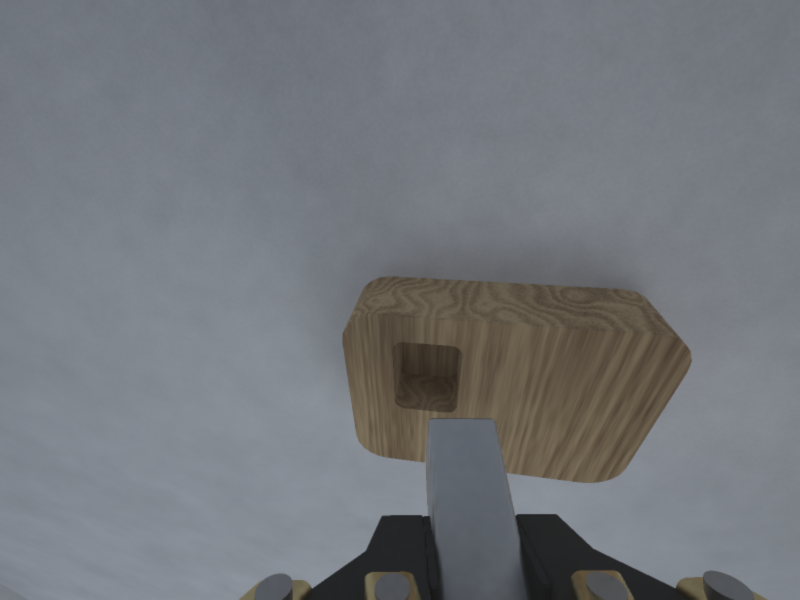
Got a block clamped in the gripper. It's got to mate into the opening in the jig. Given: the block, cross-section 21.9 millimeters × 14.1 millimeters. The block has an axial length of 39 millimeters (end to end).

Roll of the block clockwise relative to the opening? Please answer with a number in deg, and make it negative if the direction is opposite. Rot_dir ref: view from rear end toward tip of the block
1
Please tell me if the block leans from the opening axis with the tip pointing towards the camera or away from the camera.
towards
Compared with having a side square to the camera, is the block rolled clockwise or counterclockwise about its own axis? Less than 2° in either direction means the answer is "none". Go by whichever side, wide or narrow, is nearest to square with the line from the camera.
clockwise
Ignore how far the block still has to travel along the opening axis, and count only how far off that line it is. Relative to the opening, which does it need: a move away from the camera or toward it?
toward
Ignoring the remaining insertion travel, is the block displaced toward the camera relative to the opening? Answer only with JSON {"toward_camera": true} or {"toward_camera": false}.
{"toward_camera": false}
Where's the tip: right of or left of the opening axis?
right
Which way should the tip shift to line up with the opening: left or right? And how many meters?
left, 0.0086 m
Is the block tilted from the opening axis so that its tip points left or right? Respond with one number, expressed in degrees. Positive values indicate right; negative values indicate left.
-7
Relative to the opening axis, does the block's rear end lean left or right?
right
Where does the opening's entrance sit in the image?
[426, 379]
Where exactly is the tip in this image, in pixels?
[457, 440]
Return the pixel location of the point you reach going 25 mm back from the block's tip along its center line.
[472, 580]
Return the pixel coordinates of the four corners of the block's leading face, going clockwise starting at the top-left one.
[430, 418], [493, 418], [479, 458], [427, 458]
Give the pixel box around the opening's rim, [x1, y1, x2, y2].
[392, 341, 463, 413]
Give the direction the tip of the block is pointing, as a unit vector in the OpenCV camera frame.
[0.01, -0.68, 0.73]
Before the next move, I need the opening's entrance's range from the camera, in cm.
9.4 cm
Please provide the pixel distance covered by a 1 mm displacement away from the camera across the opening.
2.6
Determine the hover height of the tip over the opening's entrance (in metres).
0.0168 m
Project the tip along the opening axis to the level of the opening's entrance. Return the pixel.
[457, 385]
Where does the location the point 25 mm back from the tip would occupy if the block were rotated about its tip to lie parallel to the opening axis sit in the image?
[456, 572]
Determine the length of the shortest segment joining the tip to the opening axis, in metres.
0.0086 m
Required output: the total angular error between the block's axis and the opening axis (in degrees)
12°
